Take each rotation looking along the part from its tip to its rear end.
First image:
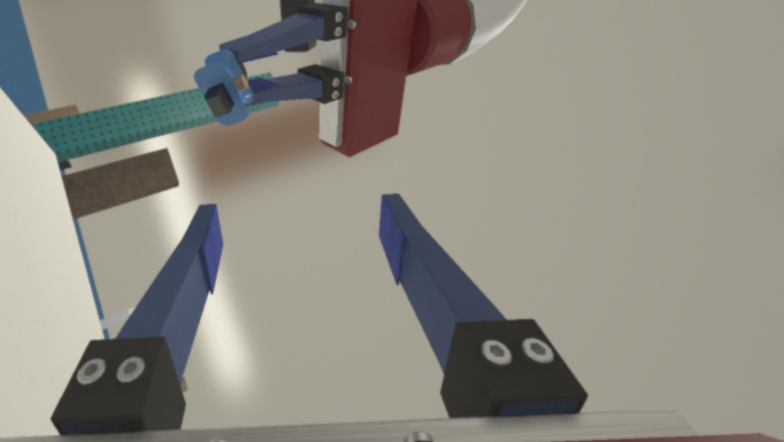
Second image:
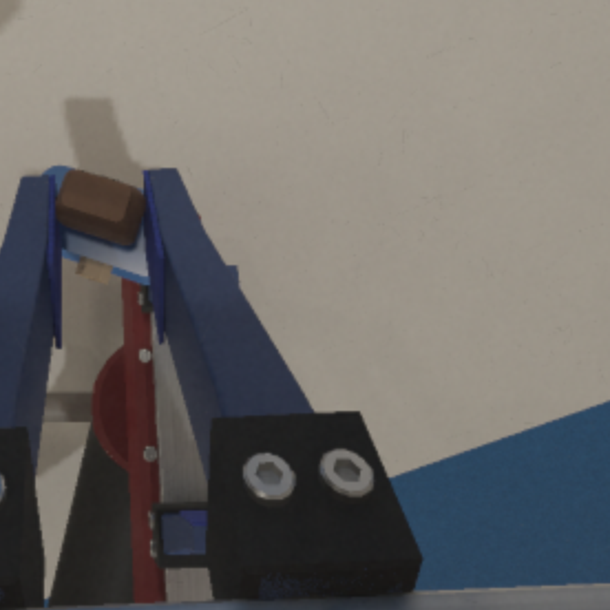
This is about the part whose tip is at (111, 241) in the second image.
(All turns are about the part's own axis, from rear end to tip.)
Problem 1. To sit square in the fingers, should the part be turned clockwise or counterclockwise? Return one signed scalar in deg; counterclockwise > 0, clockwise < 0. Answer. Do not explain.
-21
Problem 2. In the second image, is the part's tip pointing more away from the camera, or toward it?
Away
